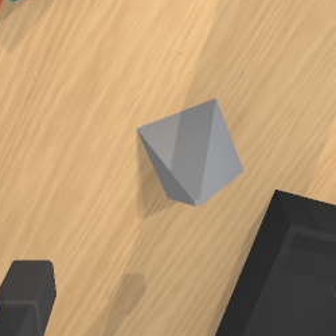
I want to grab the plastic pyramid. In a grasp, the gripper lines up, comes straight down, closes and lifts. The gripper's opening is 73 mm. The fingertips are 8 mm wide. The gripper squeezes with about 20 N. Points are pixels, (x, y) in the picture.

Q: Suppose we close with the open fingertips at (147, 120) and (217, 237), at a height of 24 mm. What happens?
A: It's held firmly, and lifts cleanly.
